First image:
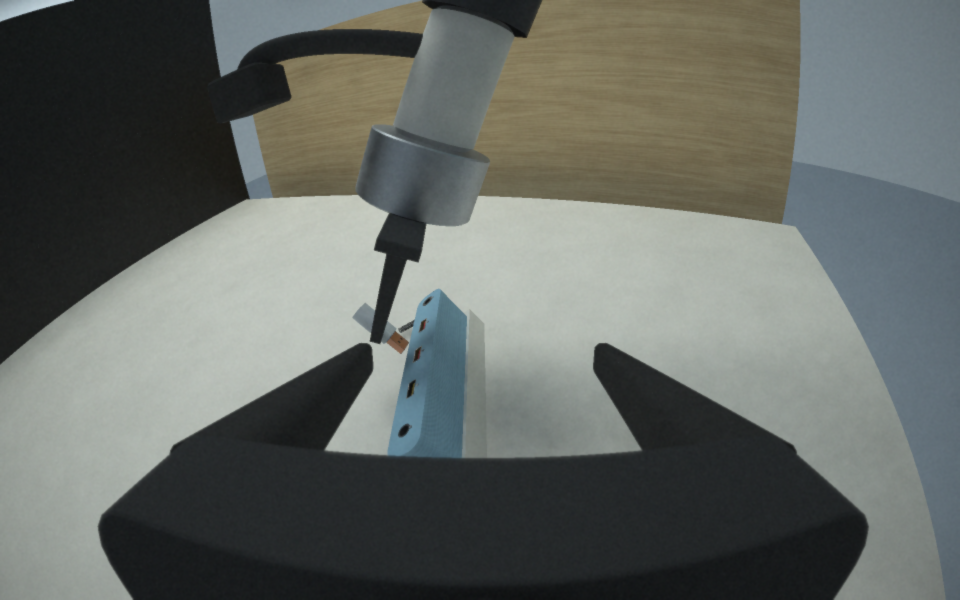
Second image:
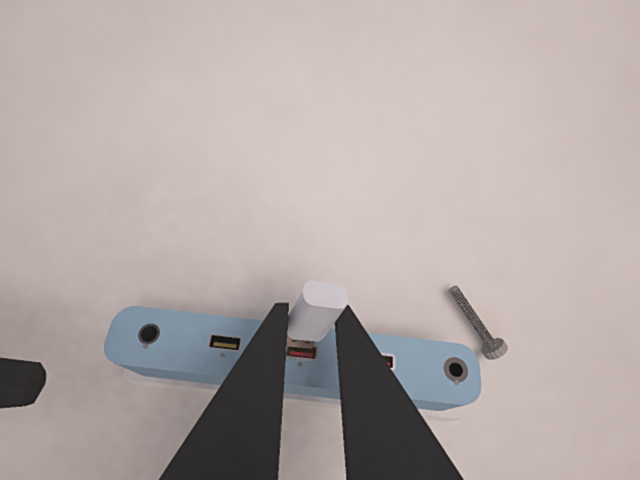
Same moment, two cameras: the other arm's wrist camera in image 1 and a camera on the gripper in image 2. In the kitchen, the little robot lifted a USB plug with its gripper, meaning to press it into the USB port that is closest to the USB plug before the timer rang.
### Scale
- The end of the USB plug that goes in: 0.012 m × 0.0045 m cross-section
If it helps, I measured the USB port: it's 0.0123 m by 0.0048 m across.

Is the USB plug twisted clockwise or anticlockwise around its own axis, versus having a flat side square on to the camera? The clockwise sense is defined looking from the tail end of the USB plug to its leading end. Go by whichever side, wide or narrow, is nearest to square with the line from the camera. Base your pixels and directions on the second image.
anticlockwise

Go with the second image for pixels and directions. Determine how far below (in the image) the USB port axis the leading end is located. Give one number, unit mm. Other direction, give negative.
-1.8

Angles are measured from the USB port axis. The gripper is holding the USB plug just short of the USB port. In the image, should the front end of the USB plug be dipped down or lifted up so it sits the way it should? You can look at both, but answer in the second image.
up

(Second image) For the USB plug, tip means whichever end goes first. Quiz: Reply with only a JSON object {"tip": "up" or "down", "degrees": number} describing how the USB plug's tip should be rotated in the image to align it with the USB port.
{"tip": "up", "degrees": 11}

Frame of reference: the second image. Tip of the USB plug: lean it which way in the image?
Right

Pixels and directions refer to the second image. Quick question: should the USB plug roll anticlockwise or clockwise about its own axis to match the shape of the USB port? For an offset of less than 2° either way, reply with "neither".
clockwise

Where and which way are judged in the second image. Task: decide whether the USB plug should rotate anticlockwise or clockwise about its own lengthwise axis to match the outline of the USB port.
clockwise

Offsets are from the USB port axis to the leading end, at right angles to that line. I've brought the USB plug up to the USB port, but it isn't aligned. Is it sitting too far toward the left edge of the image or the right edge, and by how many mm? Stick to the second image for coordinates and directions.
The left edge, 1.8 mm

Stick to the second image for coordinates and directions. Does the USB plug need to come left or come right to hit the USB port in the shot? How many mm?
Right, 1.8 mm
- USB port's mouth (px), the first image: x=417, y=354
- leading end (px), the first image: x=405, y=348
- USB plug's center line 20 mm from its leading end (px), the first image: x=381, y=328
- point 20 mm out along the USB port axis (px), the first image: x=396, y=334
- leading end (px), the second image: x=297, y=342
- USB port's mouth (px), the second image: x=301, y=351
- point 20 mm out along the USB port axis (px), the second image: x=301, y=340
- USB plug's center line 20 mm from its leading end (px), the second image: x=310, y=319
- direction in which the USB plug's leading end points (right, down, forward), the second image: [-0.28, 0.60, 0.75]
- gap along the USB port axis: 9.5 mm
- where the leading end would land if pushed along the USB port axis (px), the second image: x=297, y=347
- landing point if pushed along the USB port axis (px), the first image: x=415, y=357

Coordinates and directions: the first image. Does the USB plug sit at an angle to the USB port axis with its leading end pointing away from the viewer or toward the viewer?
toward

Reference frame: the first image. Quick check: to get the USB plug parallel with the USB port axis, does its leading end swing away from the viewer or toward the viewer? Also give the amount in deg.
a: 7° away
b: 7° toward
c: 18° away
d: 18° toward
c
